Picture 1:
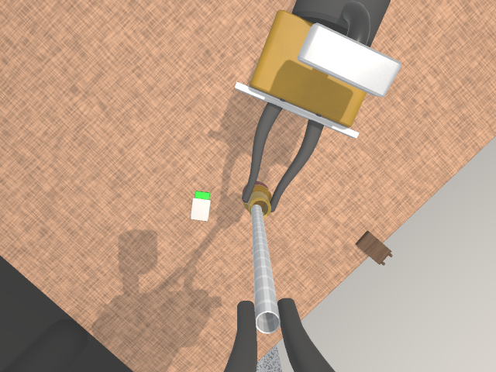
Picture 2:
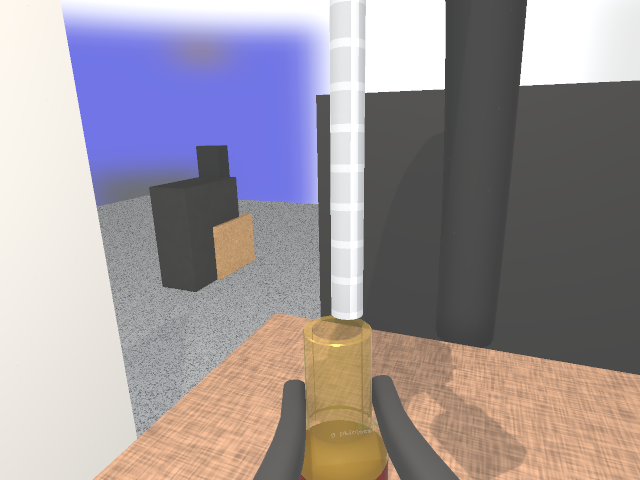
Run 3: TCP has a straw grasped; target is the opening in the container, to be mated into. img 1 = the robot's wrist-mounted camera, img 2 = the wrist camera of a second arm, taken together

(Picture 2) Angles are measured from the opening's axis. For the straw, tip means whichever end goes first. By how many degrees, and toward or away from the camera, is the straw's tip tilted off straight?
2 degrees, toward the camera.

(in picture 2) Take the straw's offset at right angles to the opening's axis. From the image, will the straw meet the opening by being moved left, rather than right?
Yes

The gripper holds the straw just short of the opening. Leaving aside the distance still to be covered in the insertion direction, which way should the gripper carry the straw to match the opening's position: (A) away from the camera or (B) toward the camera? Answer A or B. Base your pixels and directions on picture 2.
B

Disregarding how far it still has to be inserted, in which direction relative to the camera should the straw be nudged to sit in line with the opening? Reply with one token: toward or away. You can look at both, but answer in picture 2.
toward
